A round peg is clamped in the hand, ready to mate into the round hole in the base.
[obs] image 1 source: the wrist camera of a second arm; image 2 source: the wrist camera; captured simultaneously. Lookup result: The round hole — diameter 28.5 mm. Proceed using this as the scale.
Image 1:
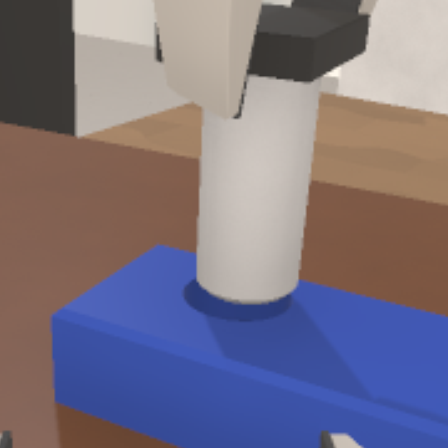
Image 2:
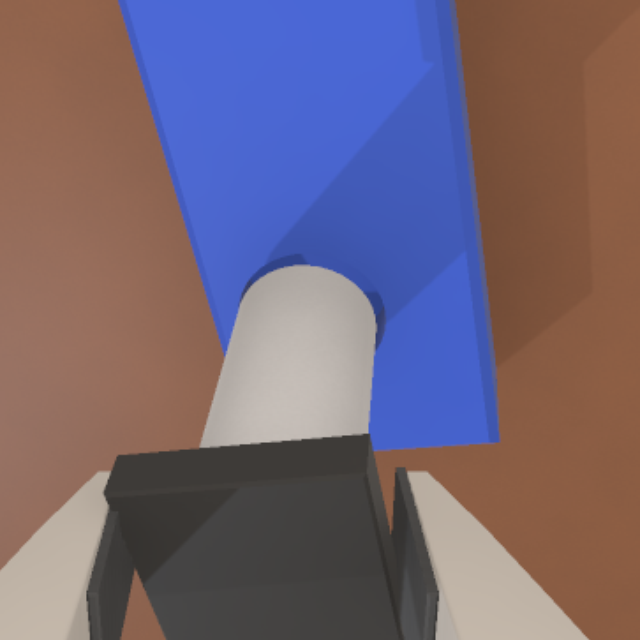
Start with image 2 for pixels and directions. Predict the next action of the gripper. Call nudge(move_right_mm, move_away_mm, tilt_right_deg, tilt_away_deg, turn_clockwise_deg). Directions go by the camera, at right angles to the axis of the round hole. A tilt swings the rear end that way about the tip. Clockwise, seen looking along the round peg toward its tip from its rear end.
nudge(0.7, 2.1, -1, 0, 0)
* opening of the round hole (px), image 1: [237, 295]
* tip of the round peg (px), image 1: [246, 284]
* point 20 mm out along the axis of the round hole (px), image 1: [243, 223]
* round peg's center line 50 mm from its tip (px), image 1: [261, 85]
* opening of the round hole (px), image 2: [311, 318]
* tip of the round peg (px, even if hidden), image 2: [307, 319]
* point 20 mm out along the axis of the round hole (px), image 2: [297, 380]
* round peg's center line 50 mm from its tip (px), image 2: [273, 506]
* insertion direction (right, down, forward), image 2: [0.16, -0.59, 0.79]
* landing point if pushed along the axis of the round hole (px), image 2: [309, 308]
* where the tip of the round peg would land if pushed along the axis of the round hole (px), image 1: [244, 297]
